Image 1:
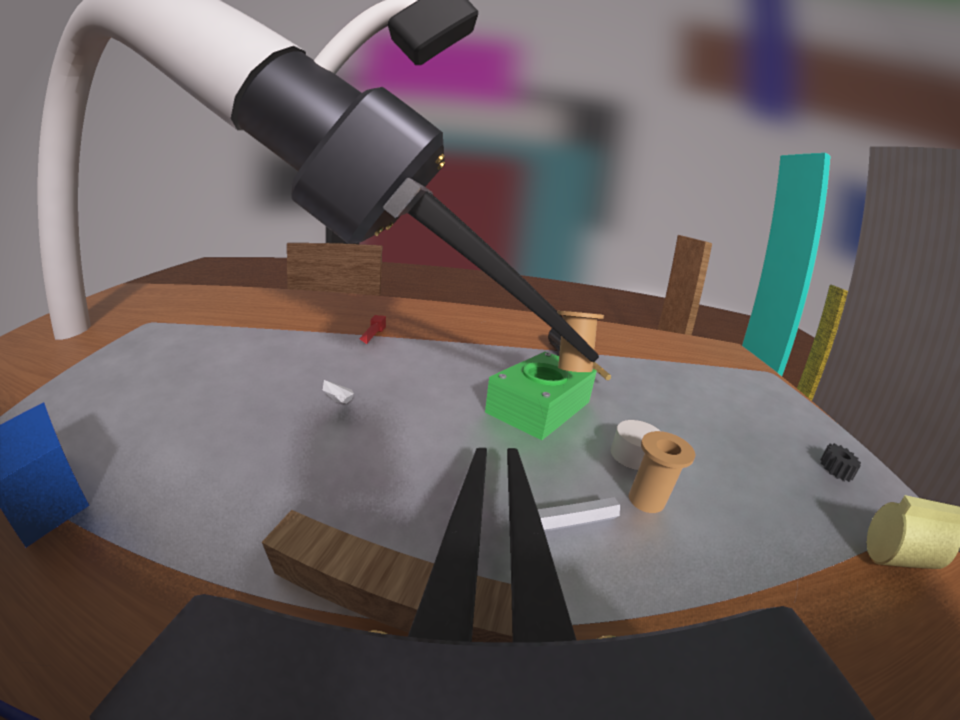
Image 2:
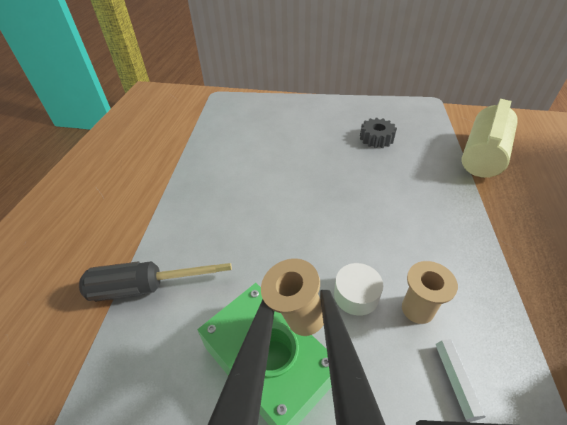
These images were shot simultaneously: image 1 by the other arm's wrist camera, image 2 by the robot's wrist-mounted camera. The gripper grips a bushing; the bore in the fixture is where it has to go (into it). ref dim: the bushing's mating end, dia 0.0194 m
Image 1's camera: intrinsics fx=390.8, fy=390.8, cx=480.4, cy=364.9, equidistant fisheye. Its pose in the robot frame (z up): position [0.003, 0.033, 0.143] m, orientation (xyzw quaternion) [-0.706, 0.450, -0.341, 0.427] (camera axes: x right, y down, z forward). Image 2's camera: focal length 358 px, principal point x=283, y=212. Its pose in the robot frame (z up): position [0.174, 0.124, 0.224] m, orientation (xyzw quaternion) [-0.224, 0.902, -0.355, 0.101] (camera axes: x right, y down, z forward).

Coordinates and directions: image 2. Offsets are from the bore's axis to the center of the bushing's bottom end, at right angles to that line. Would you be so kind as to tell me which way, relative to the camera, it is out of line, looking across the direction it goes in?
Away from the camera
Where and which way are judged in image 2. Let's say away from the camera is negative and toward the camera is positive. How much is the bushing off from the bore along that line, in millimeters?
-10 mm
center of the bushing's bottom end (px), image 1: x=575, y=368
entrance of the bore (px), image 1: x=546, y=371
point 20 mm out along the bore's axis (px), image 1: x=551, y=340
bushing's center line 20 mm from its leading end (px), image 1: x=578, y=333
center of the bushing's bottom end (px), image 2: x=306, y=317
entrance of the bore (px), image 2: x=270, y=346
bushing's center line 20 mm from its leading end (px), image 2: x=296, y=296
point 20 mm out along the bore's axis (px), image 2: x=268, y=328
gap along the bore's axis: 10 mm
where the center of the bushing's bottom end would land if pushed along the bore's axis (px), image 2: x=306, y=326
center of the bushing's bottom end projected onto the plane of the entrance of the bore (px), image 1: x=571, y=385
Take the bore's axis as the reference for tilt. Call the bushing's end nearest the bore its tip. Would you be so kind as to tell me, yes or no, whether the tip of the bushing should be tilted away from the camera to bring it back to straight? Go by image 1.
Yes
